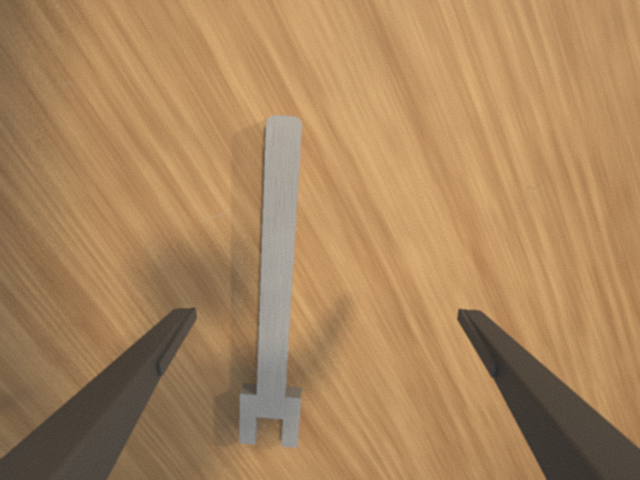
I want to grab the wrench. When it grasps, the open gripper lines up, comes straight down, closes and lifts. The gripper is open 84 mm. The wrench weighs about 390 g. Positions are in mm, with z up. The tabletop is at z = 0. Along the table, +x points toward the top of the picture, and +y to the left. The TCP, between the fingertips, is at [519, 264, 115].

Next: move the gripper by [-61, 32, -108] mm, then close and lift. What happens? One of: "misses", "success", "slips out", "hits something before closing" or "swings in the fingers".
success
